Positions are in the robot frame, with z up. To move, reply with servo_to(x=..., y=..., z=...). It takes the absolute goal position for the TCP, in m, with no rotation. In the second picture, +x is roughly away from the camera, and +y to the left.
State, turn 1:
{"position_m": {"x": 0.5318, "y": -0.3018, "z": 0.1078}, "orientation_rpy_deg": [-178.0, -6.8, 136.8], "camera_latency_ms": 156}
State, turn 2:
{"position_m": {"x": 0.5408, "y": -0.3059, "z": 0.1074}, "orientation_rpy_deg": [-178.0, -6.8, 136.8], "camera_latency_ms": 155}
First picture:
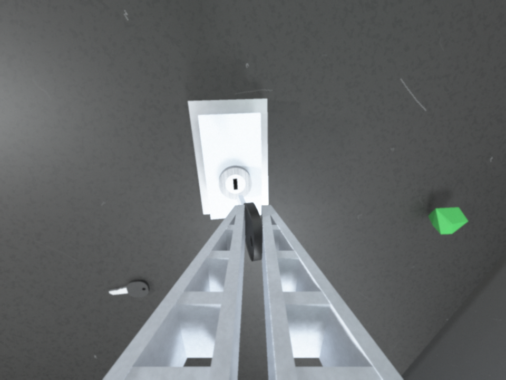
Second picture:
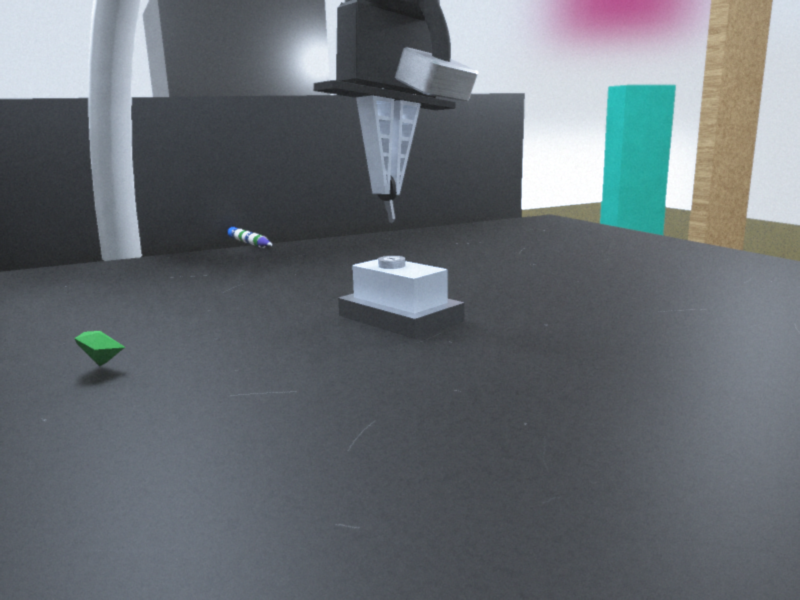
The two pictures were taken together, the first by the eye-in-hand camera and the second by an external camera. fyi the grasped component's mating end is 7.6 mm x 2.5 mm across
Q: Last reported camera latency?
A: 155 ms
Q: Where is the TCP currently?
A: {"x": 0.5408, "y": -0.3059, "z": 0.1074}
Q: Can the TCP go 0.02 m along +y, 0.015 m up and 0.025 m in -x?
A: servo_to(x=0.5158, y=-0.2859, z=0.1224)
